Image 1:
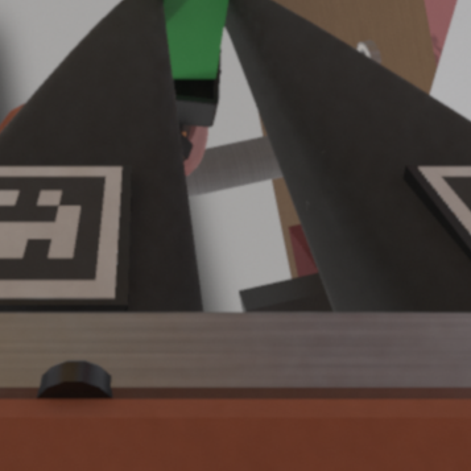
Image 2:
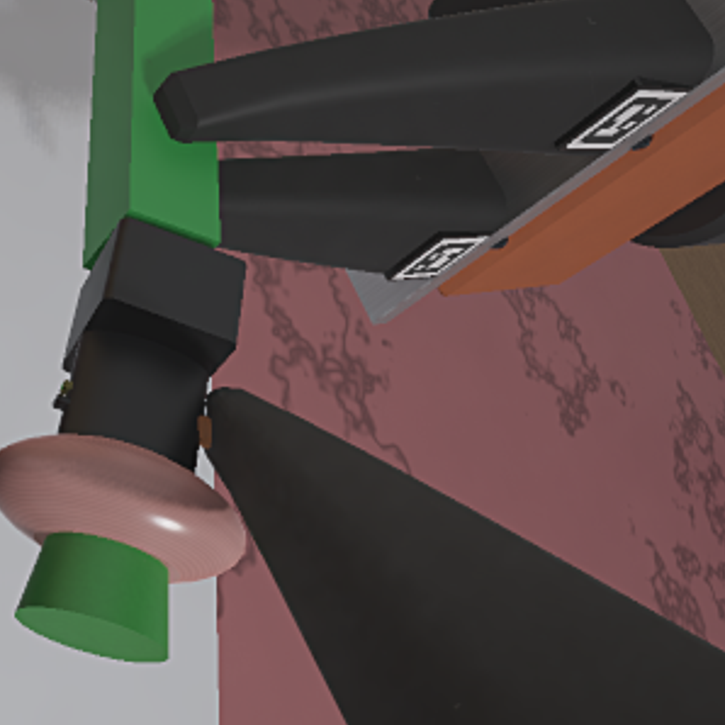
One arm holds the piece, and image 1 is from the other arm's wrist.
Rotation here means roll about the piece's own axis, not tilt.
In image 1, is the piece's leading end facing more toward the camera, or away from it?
Toward
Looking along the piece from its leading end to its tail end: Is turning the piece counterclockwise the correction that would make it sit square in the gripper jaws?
No
